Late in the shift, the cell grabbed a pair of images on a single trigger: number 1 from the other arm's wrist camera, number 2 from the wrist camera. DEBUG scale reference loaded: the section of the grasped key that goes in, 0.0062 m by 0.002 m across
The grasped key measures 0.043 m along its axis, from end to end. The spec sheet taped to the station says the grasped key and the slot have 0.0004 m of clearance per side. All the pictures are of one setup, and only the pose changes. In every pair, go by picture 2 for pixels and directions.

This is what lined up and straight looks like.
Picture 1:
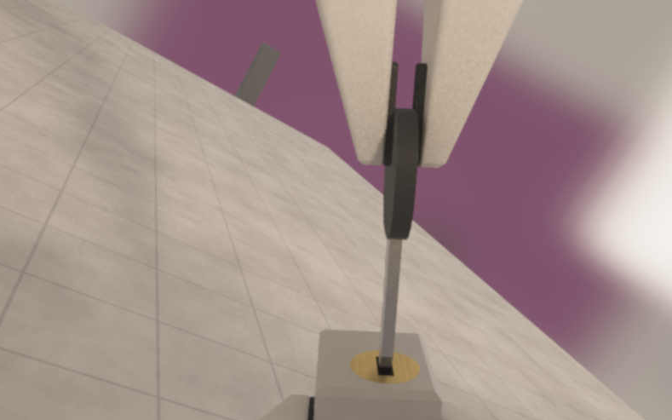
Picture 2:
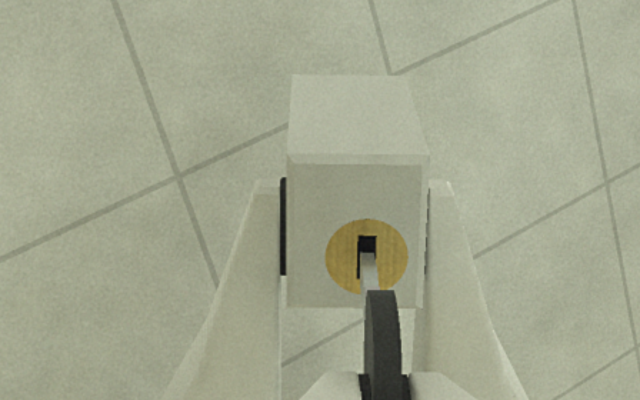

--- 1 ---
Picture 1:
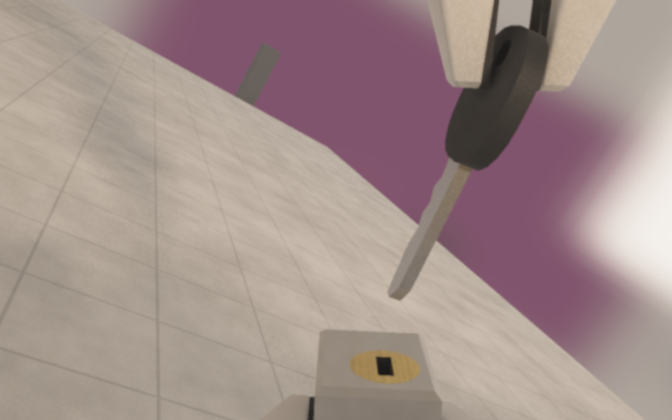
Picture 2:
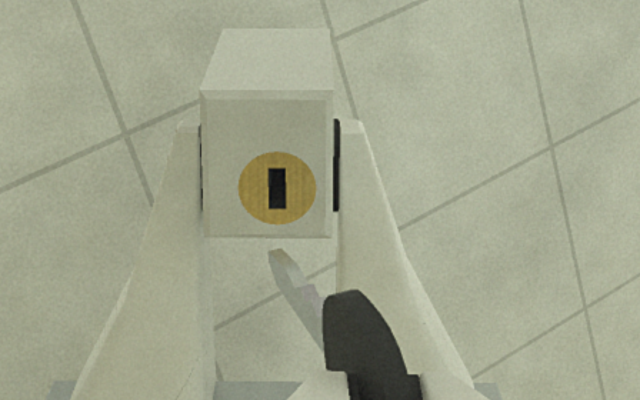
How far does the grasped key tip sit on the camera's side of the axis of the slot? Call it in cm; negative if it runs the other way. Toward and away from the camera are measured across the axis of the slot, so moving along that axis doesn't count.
-0.5
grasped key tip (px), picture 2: [274, 255]
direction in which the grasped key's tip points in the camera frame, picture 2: [-0.34, -0.34, 0.88]
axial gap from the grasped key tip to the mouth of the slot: 1.5 cm

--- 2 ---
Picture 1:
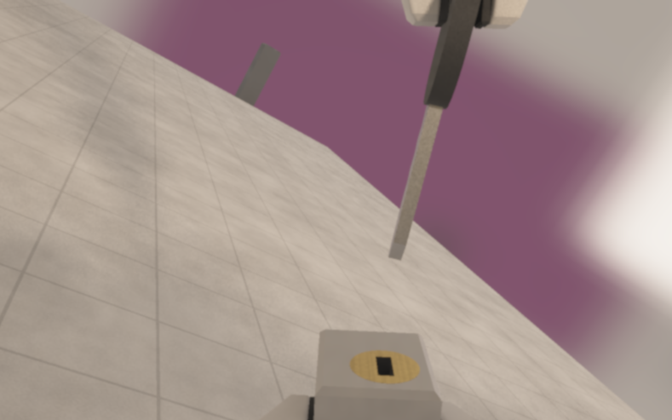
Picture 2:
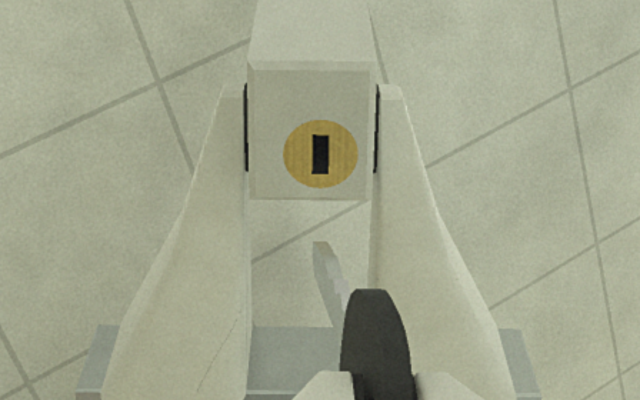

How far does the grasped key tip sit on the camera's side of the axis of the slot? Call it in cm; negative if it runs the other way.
-0.5
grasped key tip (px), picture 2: [319, 246]
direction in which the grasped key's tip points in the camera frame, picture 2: [-0.17, -0.37, 0.91]
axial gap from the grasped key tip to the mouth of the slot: 2.1 cm
